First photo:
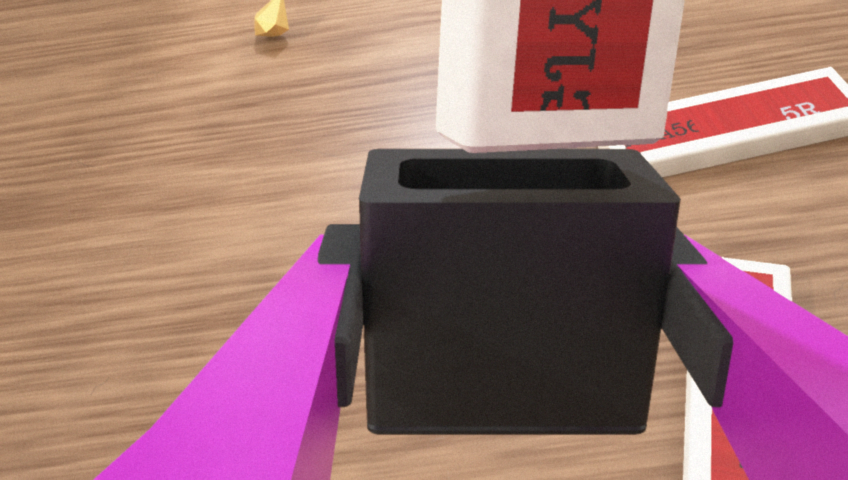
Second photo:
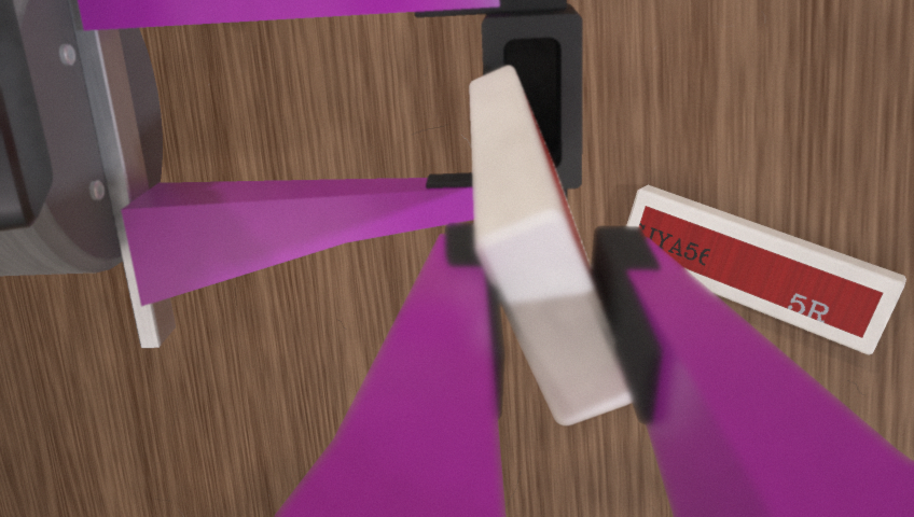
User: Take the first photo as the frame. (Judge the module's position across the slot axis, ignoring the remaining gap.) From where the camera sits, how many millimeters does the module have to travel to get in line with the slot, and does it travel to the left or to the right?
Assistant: 4.9 mm, to the left
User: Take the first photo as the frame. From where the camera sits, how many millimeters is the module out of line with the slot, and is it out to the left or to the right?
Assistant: 4.9 mm, to the right
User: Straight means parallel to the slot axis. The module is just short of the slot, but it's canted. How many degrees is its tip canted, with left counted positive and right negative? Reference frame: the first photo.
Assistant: +1.8°
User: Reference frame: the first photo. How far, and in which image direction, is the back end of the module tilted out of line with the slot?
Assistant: 1.8° to the right
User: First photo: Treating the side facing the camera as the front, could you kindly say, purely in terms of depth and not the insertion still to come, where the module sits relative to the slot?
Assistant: In front of it
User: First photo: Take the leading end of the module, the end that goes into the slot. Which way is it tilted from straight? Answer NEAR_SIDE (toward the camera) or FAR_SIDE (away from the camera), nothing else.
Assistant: NEAR_SIDE
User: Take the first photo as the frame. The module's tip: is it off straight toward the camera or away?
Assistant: Toward, by 4.1°.
